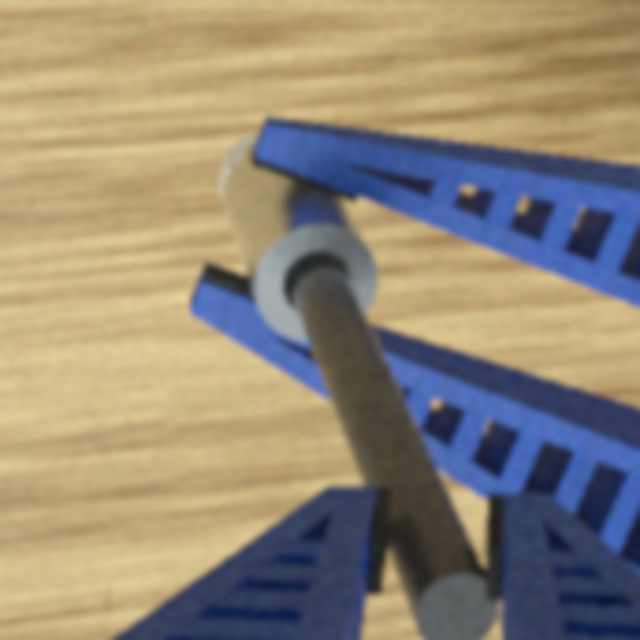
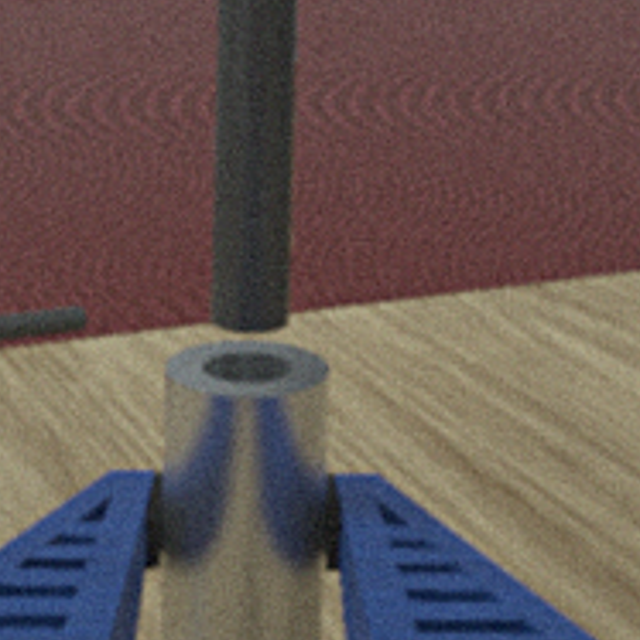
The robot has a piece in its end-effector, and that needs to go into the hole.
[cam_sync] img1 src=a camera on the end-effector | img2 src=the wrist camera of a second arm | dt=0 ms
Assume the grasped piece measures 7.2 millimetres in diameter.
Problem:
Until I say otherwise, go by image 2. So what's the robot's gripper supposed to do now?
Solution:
It's lined up and straight, so slide it straight in.
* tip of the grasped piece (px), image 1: [323, 296]
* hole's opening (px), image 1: [316, 283]
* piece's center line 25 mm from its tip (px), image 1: [360, 383]
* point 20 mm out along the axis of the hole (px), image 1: [344, 349]
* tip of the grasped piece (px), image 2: [250, 321]
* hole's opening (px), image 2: [247, 367]
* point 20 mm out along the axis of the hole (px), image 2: [252, 155]
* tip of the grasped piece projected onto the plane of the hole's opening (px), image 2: [248, 367]
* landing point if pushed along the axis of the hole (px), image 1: [318, 282]
